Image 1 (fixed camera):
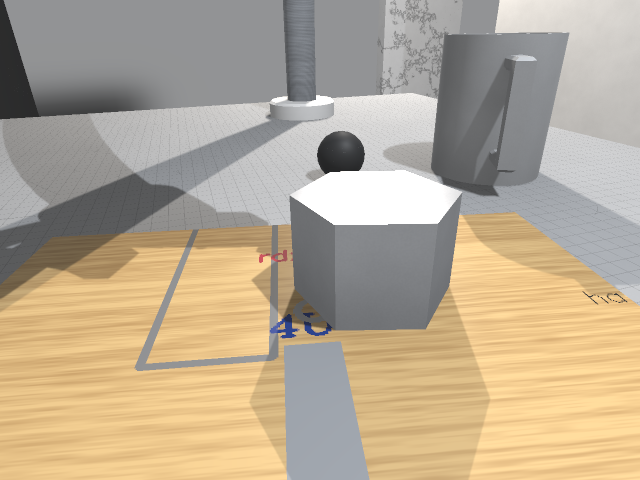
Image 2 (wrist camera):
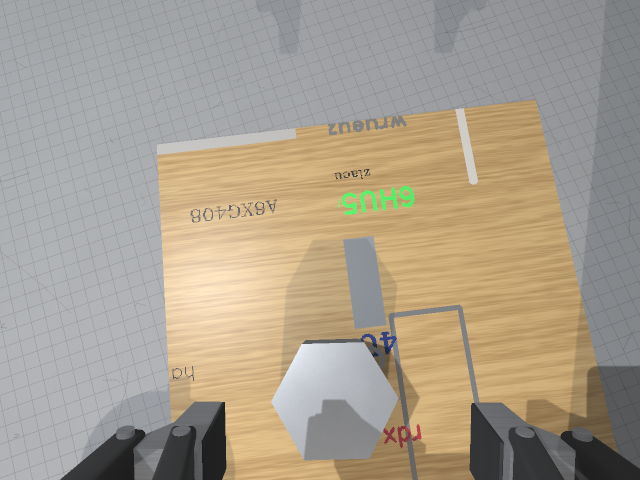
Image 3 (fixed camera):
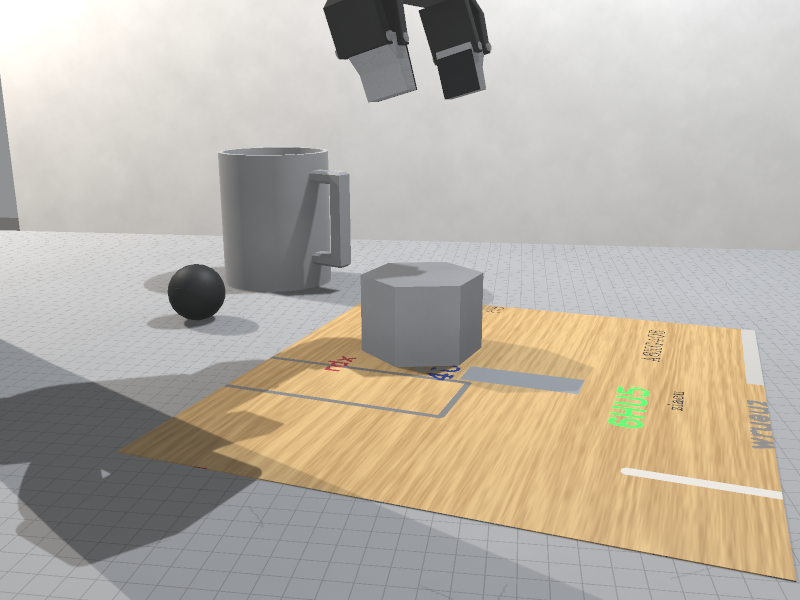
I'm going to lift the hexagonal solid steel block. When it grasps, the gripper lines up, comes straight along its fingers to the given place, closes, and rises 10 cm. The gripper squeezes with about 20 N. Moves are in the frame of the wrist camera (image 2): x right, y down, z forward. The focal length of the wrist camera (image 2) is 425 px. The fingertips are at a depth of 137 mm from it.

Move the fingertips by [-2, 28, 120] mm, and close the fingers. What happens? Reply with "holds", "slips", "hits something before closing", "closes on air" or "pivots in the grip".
holds

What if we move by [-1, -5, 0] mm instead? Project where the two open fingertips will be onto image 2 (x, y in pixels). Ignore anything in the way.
[221, 420] and [465, 421]

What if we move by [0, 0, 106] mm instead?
[266, 350] and [404, 350]

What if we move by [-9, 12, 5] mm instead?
[202, 464] and [437, 465]

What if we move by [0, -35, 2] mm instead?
[227, 325] and [467, 325]

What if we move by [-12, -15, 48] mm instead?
[223, 351] and [404, 351]

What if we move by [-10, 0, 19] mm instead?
[210, 411] and [424, 412]
